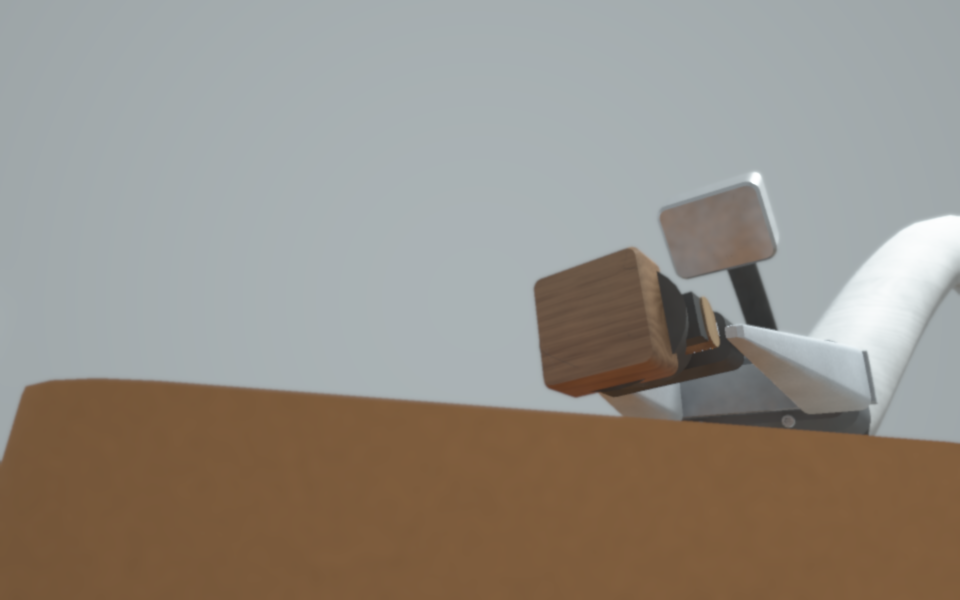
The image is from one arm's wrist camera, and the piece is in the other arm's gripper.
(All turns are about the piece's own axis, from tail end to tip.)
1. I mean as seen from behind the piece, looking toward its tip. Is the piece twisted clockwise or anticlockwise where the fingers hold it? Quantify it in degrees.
clockwise, 6°
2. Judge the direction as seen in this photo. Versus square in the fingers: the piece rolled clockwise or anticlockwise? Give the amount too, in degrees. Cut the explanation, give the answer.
anticlockwise, 6°
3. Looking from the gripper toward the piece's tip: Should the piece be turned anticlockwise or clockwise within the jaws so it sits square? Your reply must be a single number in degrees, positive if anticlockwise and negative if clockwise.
6
